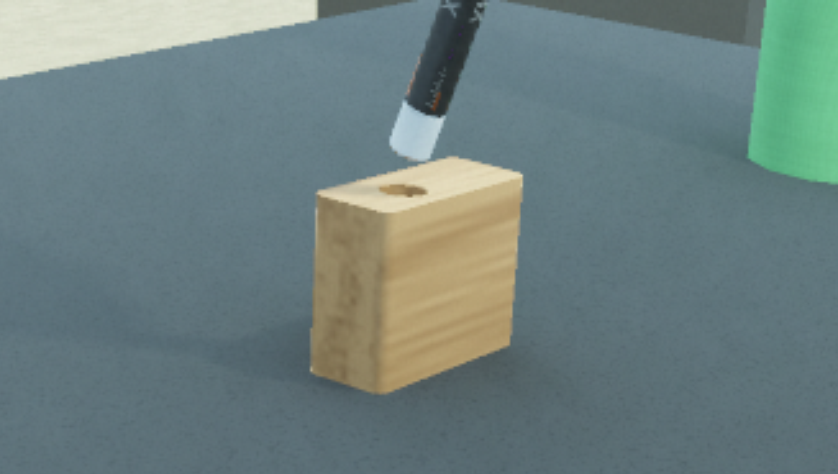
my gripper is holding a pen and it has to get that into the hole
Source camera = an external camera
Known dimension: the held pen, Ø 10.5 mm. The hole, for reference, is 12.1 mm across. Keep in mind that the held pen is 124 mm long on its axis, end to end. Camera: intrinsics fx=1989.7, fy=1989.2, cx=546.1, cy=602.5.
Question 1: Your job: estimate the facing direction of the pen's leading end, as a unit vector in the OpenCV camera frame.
[-0.37, 0.78, 0.51]
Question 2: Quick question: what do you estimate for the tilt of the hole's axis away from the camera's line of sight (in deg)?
75.4
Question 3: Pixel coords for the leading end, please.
(408, 152)
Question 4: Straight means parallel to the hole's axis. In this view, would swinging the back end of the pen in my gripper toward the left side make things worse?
No
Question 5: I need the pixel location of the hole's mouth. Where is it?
(403, 189)
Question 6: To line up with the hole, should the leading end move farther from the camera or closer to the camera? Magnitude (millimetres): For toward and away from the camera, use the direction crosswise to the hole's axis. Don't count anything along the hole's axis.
Can't tell exactly from this view: somewhere between 3.0 mm farther and 14.0 mm farther. I'd look again from closer, or from another side.
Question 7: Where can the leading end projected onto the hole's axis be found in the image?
(405, 147)
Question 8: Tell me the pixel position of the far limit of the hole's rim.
(403, 183)
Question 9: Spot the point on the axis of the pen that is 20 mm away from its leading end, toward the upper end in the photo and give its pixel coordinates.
(436, 77)
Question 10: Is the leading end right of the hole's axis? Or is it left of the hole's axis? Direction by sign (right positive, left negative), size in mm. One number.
0.8
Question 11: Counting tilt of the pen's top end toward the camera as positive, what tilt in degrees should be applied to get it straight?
-7.7°
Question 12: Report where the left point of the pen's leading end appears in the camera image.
(391, 147)
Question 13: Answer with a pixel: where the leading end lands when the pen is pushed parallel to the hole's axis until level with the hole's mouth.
(406, 195)
